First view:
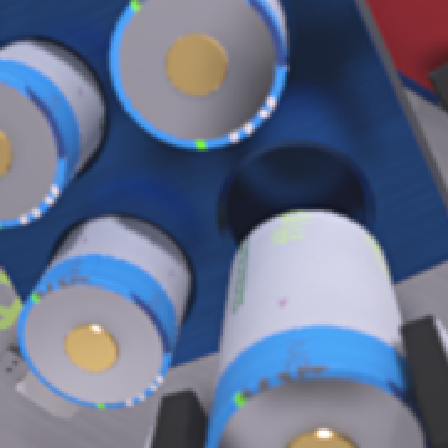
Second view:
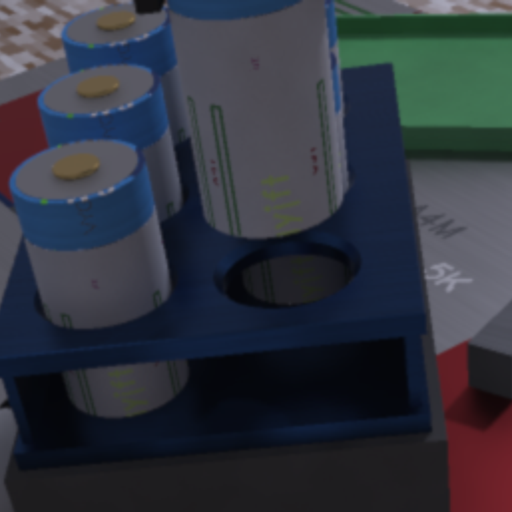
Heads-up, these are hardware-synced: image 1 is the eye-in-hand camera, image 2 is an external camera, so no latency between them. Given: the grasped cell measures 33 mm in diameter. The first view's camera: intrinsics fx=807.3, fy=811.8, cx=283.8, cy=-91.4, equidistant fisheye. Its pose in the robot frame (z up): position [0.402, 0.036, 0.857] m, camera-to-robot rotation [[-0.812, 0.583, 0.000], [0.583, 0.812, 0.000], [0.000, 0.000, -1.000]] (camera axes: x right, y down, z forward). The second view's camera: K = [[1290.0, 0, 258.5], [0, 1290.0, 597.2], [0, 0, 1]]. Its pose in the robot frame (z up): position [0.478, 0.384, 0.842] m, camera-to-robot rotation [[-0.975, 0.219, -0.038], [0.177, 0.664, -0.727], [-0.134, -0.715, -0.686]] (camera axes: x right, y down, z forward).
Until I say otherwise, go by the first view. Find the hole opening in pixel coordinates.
[296, 215]

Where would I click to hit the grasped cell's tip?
[309, 281]

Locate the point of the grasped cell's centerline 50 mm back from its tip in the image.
[318, 416]

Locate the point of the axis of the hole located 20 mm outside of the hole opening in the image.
[297, 249]

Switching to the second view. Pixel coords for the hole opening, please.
[286, 268]

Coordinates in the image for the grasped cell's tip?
[273, 203]

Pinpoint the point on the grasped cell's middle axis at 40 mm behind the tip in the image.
[250, 31]

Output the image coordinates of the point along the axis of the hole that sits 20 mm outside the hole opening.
[277, 194]

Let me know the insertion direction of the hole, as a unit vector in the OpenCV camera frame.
[0.13, 0.72, 0.69]

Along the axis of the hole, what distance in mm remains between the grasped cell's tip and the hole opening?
21.3 mm

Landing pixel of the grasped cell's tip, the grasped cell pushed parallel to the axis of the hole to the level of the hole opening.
[284, 283]

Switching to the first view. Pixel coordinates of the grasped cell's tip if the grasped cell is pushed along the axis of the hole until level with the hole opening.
[306, 241]

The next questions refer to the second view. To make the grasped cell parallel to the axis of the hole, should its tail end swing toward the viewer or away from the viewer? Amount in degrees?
0°

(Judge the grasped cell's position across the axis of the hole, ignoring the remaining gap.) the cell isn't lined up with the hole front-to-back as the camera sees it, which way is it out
forward, toward the camera

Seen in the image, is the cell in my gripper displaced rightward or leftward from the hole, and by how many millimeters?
Leftward, 1.2 mm
